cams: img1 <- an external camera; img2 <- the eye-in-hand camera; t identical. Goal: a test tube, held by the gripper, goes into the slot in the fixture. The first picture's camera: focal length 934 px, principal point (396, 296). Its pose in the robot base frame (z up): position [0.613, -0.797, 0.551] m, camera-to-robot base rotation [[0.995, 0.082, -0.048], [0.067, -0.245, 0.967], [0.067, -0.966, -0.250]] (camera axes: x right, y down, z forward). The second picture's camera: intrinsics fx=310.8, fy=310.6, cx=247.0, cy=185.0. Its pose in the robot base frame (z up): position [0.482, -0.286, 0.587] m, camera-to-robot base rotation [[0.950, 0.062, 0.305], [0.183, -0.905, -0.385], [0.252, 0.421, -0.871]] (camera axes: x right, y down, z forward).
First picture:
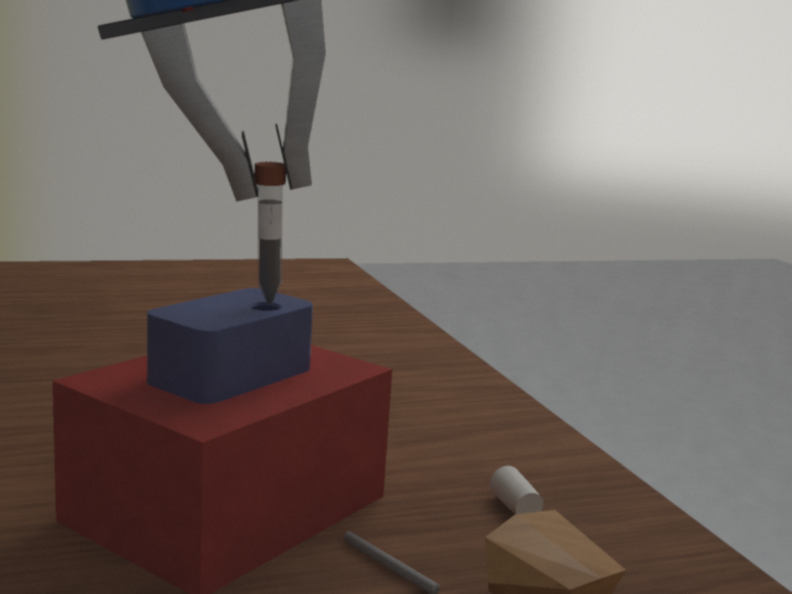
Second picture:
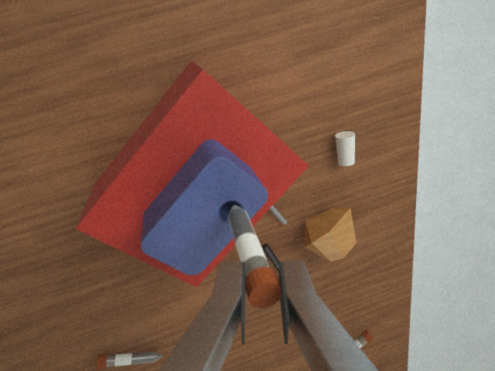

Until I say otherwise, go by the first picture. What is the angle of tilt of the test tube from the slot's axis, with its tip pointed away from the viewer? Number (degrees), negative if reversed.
3
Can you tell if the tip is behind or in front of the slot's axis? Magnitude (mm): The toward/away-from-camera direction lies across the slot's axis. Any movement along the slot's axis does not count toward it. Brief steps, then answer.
The first picture: tip at (269, 304), slot at (265, 306)
The second picture: tip at (234, 207), slot at (230, 212)
Let g be the gap along the axis, d the offset away from the first picture's camera, and s the offset to the right in the first picture
s ≈ 2.1 mm
In the first picture it looks 1.1 mm out along the axis: 0.96 g + 0.27 d = 1.1
In the second picture it looks -2.0 mm out along the axis: 0.54 g - 0.8 d + 0.26 s = -2.0
Solving: g = 0.2 mm, d = 3.3 mm
Answer: Behind, 3.3 mm
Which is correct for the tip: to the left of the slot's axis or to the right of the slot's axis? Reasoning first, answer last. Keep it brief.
Tip at (269, 304), slot at (265, 306)
Gap along the axis ≈ 0.2 mm
Pushed straight in, it lands at (269, 304)
Its miss has a component of 4.4 px to the right
Scale that way ≈ 2.11 px/mm
Offset = 4.4 / 2.11 = 2.1 mm
Answer: Right
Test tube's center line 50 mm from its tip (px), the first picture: (270, 201)
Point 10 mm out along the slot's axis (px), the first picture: (265, 285)
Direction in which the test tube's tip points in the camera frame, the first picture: [-0.04, 0.95, 0.30]
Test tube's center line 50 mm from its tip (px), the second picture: (255, 265)
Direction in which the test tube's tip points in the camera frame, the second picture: [-0.22, -0.46, 0.86]
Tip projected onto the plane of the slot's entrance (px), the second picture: (234, 207)
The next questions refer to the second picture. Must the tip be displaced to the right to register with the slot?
No
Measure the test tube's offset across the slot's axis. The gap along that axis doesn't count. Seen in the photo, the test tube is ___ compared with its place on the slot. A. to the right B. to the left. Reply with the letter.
A
